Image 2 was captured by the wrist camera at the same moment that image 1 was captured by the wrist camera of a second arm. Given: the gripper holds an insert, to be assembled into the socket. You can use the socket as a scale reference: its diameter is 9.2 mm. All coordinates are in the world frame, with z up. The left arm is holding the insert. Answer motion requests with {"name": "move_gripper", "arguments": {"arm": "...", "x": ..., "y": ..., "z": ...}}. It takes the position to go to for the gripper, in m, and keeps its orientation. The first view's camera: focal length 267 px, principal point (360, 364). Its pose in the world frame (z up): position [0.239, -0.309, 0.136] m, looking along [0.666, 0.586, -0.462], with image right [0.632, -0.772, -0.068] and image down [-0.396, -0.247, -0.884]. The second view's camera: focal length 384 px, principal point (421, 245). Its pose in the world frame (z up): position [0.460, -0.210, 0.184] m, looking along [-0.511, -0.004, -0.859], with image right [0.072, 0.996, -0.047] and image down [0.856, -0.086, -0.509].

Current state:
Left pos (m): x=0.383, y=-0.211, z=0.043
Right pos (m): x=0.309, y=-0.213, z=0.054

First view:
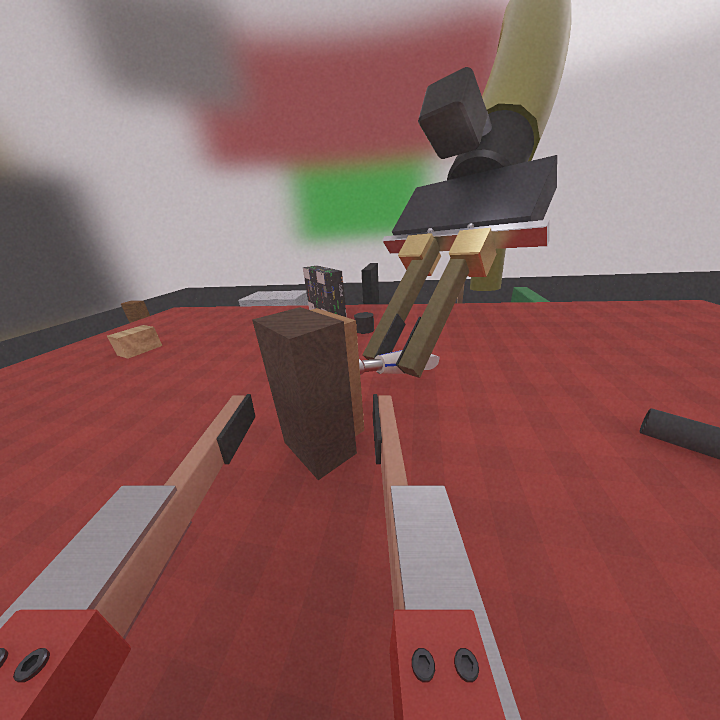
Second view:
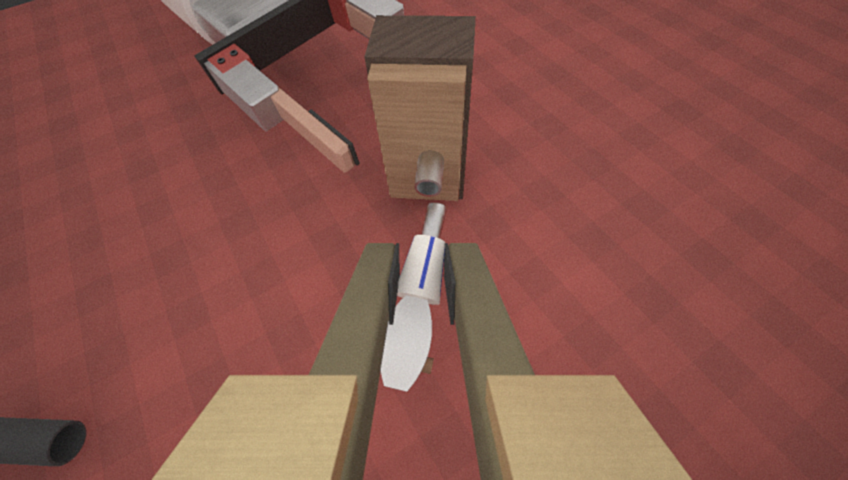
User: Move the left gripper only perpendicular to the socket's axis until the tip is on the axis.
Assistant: {"name": "move_gripper", "arguments": {"arm": "left", "x": 0.382, "y": -0.216, "z": 0.047}}
